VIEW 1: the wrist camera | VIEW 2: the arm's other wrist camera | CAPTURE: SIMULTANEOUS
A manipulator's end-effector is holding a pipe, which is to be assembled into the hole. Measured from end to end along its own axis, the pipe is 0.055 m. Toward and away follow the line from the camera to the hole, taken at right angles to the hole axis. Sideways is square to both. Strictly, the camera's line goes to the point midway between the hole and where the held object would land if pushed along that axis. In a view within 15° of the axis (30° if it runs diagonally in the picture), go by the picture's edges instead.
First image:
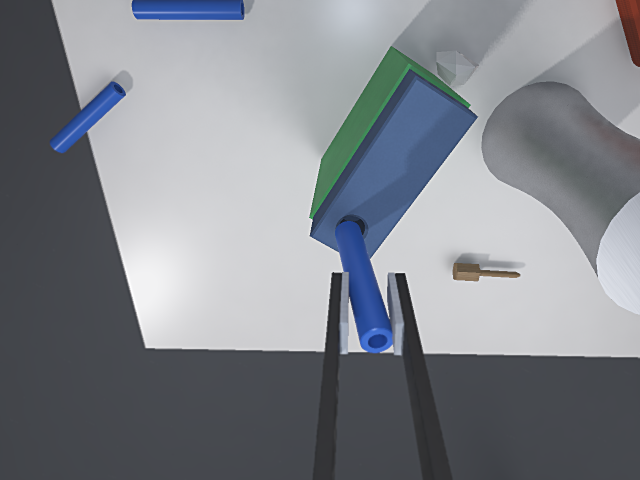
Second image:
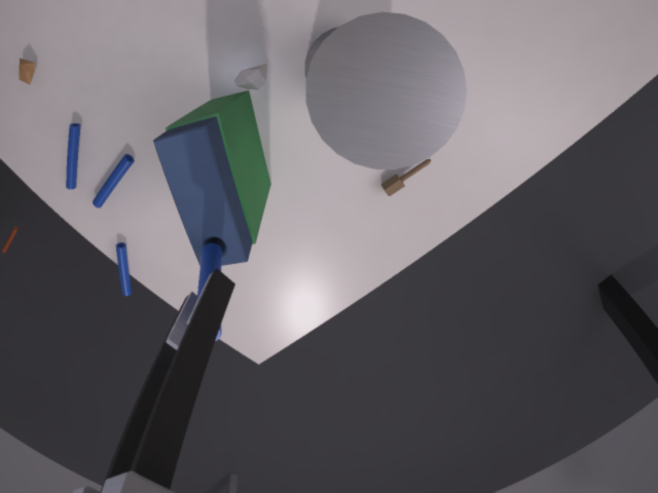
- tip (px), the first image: (347, 232)
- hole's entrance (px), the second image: (215, 247)
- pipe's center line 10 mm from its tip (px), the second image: (211, 263)

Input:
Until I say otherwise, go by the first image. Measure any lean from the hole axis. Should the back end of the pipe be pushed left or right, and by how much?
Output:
Left, 9°

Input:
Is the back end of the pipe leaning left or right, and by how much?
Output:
Right, 9°
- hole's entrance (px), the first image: (351, 229)
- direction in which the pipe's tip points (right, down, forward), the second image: [-0.24, -0.53, 0.81]
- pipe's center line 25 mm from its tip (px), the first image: (359, 273)
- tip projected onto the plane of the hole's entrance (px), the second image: (213, 249)
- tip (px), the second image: (211, 251)
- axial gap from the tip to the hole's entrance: 2.3 mm
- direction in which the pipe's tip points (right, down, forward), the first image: [-0.10, -0.56, 0.82]
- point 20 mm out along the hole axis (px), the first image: (351, 255)

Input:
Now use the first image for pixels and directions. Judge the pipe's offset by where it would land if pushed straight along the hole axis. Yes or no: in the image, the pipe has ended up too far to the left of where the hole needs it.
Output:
Yes

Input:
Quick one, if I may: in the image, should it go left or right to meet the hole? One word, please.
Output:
right
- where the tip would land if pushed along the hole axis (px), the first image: (347, 229)

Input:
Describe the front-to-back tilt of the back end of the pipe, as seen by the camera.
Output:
Leaning away from the camera

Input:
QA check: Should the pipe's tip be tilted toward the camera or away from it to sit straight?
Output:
The tip should be tilted 7° away from the camera.

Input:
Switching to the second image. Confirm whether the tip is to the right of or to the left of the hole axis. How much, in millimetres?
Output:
0.6 mm left

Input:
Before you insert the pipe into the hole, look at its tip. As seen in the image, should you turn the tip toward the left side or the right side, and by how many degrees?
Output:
The right side, 10 degrees

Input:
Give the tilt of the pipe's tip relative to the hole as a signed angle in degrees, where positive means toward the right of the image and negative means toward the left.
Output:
-10°

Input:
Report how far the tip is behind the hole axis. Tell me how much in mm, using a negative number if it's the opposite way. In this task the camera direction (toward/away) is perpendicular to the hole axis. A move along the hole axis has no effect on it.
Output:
+1.5

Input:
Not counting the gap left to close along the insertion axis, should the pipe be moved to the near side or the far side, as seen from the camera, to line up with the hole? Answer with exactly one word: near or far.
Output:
near
